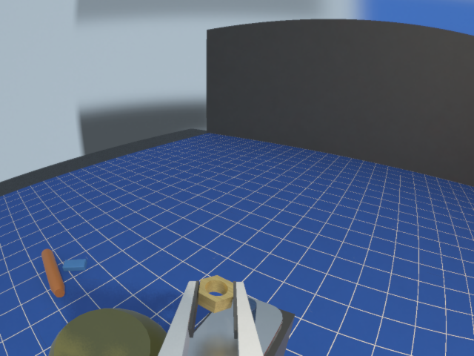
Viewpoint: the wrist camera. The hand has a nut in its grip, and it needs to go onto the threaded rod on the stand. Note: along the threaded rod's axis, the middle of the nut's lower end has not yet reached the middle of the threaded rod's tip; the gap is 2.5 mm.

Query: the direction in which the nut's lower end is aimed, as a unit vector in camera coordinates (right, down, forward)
[-0.15, 0.93, 0.34]

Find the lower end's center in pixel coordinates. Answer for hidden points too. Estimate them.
(214, 299)

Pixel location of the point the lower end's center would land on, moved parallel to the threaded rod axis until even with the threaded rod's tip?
(215, 302)

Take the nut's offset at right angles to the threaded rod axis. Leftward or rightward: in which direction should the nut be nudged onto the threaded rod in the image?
Rightward

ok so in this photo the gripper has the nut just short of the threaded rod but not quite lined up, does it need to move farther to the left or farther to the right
farther to the right

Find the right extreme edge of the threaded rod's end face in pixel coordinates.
(256, 304)

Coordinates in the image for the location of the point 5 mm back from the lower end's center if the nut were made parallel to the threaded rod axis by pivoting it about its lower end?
(214, 292)

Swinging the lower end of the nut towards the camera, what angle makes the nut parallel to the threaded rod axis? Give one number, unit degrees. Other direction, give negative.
-1

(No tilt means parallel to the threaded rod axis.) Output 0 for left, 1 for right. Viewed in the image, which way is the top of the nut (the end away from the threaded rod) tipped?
1

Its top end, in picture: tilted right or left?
right

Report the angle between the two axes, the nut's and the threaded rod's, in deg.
8°
